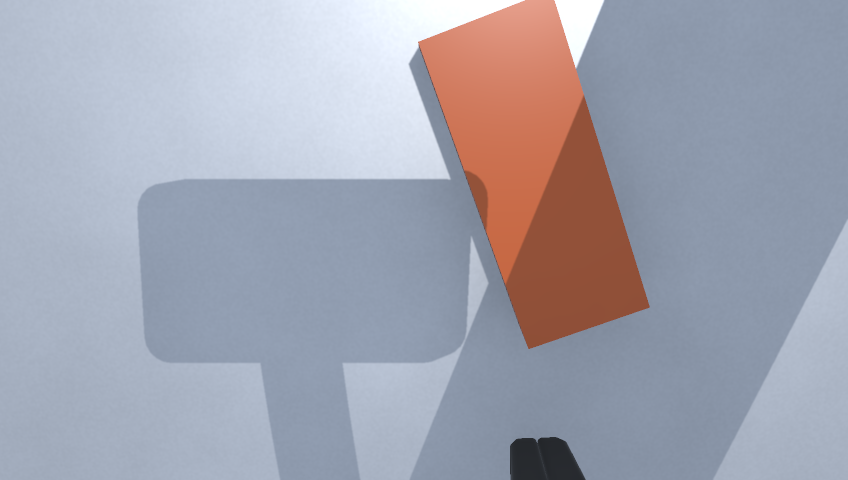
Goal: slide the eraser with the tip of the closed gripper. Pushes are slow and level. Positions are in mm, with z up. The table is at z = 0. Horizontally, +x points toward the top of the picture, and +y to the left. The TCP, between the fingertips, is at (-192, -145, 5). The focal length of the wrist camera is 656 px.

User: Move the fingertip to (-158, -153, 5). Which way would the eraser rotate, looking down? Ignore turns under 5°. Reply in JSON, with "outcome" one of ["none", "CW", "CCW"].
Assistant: {"outcome": "CCW"}
